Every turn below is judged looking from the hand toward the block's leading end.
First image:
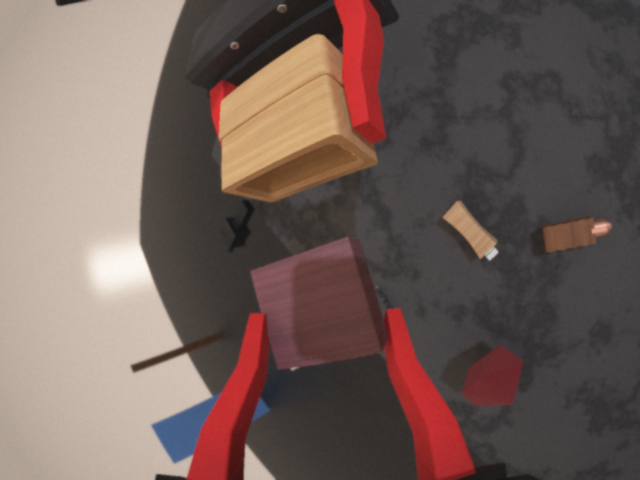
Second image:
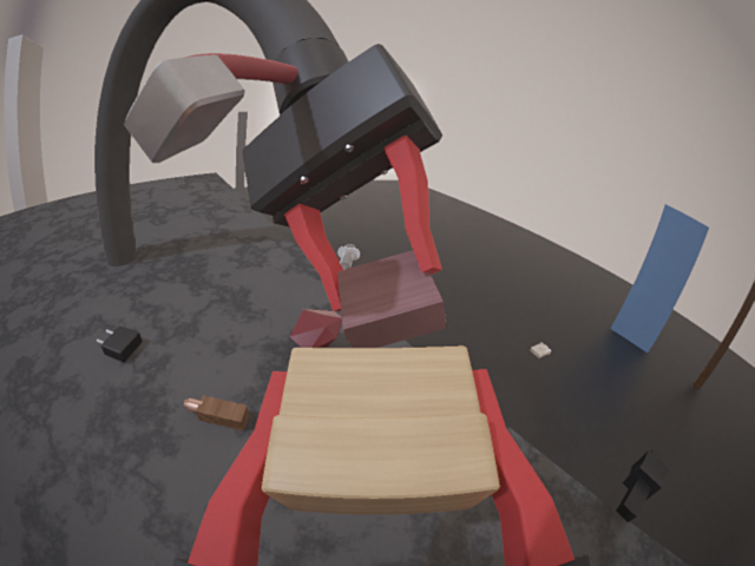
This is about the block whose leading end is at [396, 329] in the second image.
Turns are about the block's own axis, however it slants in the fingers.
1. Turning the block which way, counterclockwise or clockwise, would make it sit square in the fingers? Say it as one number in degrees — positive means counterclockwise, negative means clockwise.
-22
